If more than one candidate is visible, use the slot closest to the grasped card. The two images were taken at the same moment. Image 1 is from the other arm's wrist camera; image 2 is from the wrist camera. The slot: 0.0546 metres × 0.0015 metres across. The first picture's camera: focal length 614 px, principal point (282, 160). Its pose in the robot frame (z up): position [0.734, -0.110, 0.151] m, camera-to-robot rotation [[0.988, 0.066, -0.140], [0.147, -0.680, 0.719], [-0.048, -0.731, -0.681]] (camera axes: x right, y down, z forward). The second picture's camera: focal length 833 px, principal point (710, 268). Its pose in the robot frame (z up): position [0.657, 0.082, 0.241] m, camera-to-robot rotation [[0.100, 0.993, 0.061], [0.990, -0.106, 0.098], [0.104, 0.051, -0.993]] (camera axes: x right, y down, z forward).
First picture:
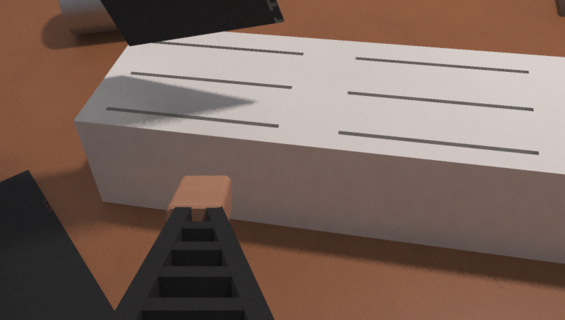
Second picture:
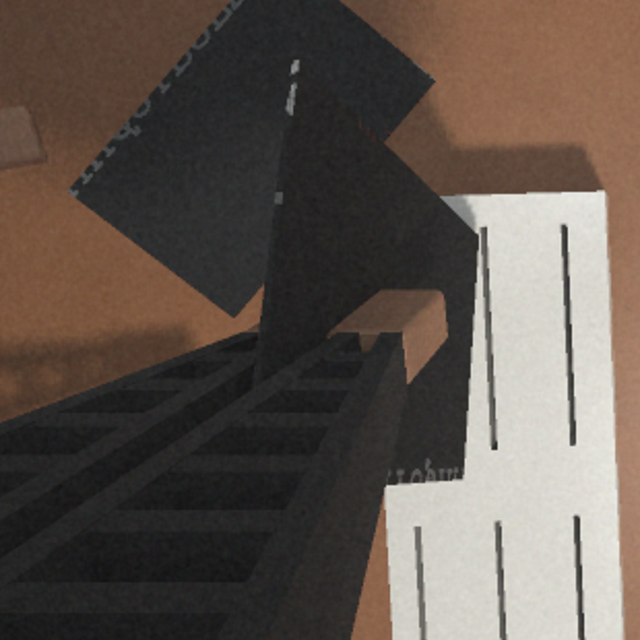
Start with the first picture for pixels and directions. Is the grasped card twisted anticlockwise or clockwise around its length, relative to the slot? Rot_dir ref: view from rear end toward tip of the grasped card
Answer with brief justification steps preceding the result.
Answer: Across its tip, its midline runs from (133, 45) to (279, 22)
Matched to the slot, that would run from (132, 47) to (280, 19)
So it's rolled about 3° clockwise
Answer: clockwise
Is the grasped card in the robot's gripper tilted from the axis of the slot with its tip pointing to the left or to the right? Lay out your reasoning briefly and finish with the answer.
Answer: Tip at (202, 34)
10 mm back along its center line: (188, 6)
If it were straight, that would be at (197, 4)
The difference has a component of 10.1 px to the left
At about 3.46 px/mm, that's 10.1 / 3.46 = 2.9 mm
Its rear end leans asin(2.9 / 10) = 17° that way, so its tip points to the right
Answer: right
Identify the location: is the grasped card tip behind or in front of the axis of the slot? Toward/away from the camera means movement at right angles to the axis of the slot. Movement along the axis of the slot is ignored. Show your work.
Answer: Tip at (202, 34), slot at (209, 80)
Gap along the axis ≈ 17.8 mm
Pushed straight in, it lands at (210, 82)
Its miss has a component of 2.7 px toward the viewer
Scale that way ≈ 1.8 px/mm
Offset = 2.7 / 1.8 = 1.5 mm
Answer: in front
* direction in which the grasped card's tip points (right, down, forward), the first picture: [0.34, 0.67, 0.66]
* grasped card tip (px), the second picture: (470, 353)
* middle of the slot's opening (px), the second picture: (488, 339)
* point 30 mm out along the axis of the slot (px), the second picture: (465, 358)
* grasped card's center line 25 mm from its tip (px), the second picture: (433, 337)
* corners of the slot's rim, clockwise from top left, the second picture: (480, 229), (486, 229), (497, 446), (490, 447)
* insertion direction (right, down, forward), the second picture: [-0.10, -0.05, 0.99]
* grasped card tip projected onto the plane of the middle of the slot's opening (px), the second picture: (483, 342)
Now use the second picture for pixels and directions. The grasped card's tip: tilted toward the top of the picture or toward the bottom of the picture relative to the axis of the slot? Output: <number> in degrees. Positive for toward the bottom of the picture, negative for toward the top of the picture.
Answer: +16
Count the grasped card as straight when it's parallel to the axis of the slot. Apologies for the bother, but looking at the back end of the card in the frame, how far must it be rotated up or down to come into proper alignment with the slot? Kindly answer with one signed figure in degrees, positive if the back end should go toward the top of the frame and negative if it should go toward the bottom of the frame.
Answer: -16°
